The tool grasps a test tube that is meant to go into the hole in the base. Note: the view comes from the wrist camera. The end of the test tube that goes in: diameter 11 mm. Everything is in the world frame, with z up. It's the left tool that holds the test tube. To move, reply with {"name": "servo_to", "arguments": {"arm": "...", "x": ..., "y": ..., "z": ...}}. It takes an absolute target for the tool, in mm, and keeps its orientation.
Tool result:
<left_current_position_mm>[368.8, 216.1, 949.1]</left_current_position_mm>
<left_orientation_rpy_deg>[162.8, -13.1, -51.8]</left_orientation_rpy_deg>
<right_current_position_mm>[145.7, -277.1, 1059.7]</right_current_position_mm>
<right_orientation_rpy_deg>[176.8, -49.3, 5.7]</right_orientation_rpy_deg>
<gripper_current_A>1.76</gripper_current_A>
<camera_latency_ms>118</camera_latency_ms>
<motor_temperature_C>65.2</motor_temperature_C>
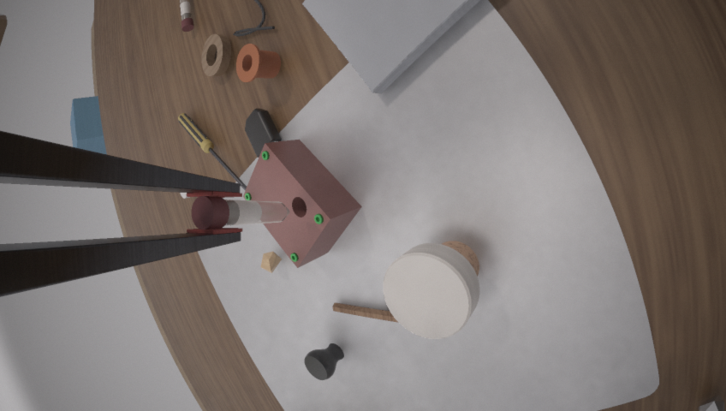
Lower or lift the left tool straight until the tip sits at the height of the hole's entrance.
{"name": "servo_to", "arguments": {"arm": "left", "x": 368.8, "y": 216.1, "z": 937.3}}
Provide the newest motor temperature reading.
65.2 C
